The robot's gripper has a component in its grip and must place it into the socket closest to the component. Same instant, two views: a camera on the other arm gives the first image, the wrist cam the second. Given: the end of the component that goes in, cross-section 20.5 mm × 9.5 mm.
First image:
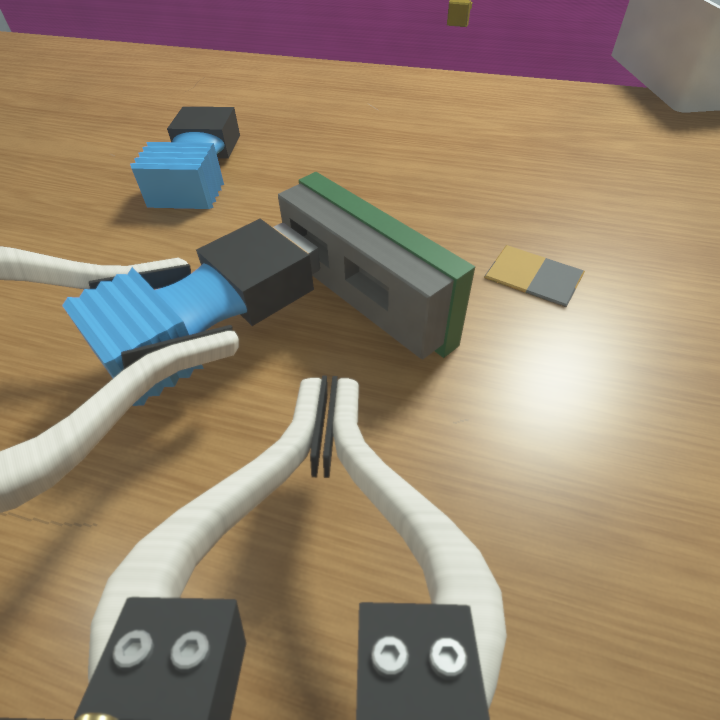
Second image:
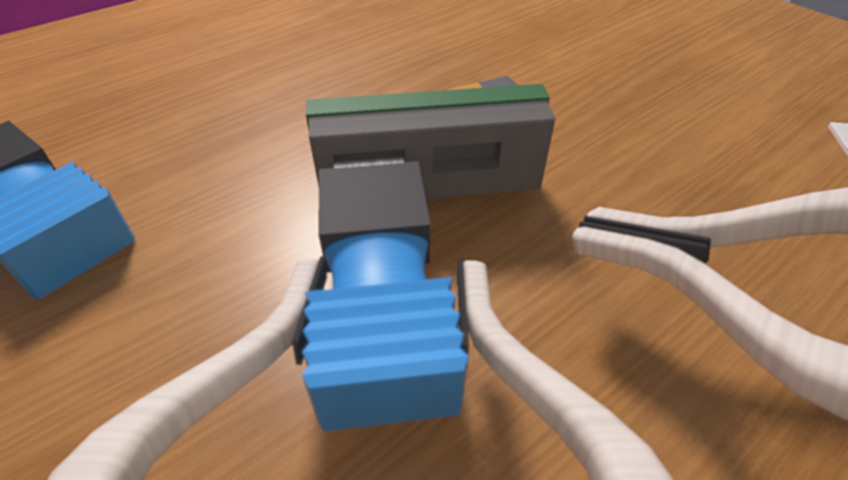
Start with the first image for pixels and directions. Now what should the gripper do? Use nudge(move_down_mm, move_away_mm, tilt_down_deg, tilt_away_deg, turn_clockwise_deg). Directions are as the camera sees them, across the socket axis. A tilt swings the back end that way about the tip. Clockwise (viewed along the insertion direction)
nudge(0.4, -0.1, 0, 0, 0)
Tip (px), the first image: [302, 245]
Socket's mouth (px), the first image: [309, 242]
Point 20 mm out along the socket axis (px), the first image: [263, 267]
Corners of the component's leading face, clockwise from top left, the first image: [284, 223], [318, 247], [320, 268], [287, 243]
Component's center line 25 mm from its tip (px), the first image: [243, 277]
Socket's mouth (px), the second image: [370, 165]
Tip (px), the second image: [369, 171]
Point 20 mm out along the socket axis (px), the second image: [374, 209]
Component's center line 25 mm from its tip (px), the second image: [374, 229]
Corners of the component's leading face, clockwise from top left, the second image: [335, 161], [401, 156], [402, 179], [339, 185]
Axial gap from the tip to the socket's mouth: 3 mm
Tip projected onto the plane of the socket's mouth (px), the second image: [369, 165]
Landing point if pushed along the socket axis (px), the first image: [308, 242]
